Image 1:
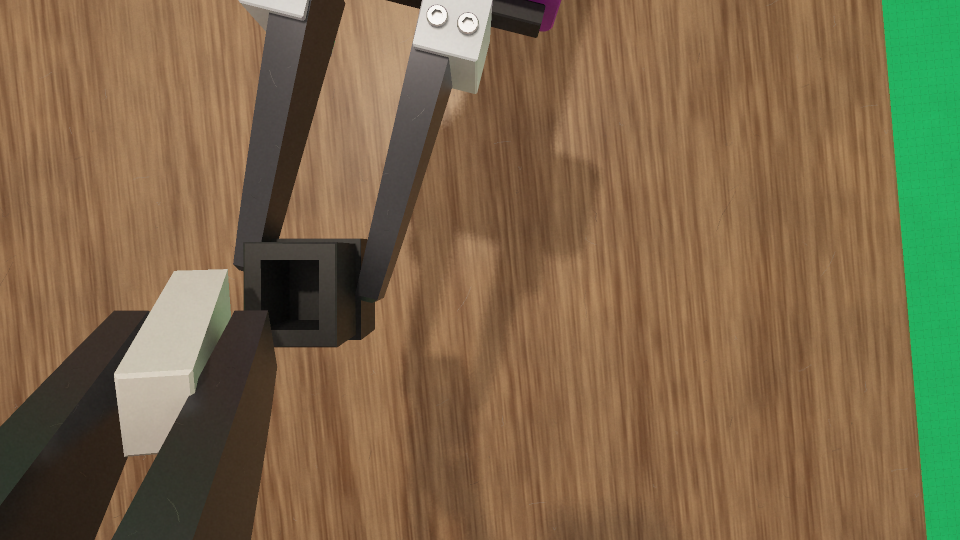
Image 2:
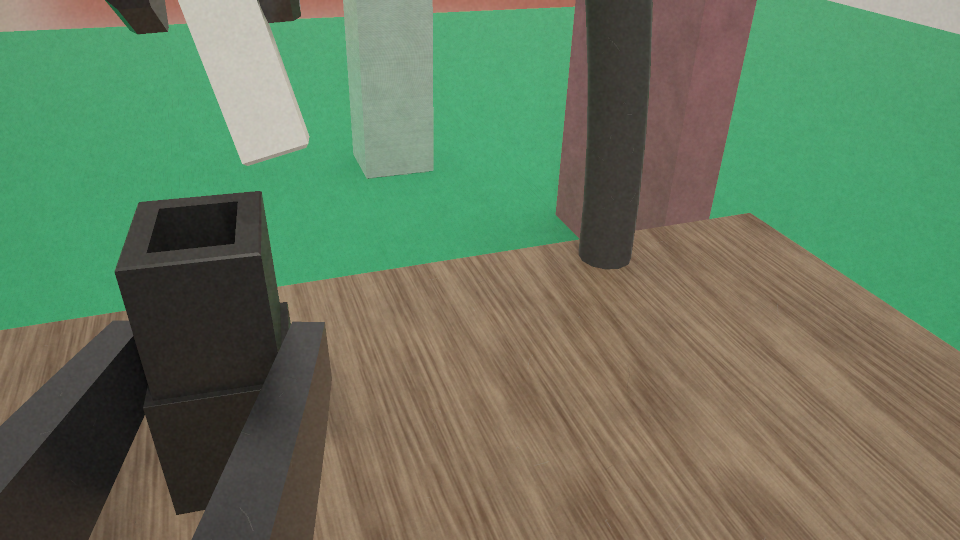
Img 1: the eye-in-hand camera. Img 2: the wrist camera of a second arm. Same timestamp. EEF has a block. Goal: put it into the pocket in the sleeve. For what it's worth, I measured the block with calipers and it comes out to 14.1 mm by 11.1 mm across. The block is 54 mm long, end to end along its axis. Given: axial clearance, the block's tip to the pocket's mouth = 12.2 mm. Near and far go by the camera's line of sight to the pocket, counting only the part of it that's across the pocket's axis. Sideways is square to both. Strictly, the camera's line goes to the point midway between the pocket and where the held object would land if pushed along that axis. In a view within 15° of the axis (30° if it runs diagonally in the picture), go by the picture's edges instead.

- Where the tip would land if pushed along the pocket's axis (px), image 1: (223, 295)
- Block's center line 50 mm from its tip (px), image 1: (162, 402)
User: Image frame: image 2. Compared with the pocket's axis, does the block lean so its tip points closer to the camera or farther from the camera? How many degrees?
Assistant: Closer, 17°
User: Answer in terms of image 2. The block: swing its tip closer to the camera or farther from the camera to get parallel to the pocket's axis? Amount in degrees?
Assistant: Farther, 17°
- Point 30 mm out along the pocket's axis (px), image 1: (250, 303)
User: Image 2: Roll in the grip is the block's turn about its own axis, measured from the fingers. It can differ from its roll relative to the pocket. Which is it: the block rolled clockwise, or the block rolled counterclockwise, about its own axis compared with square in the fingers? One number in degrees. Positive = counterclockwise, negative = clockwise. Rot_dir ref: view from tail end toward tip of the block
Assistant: -1
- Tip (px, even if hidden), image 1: (204, 299)
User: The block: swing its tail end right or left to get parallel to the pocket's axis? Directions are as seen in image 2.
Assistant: Right
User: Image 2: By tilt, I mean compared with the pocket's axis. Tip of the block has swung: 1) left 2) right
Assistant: 2
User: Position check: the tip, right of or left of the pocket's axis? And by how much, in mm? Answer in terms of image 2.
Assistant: Right, 16.0 mm
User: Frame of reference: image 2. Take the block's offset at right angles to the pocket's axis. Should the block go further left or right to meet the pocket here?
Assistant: left
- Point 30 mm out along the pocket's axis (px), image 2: (157, 54)
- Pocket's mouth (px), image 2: (195, 225)
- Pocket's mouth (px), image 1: (289, 295)
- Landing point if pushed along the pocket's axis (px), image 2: (288, 215)
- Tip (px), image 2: (279, 152)
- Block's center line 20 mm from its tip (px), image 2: (235, 36)
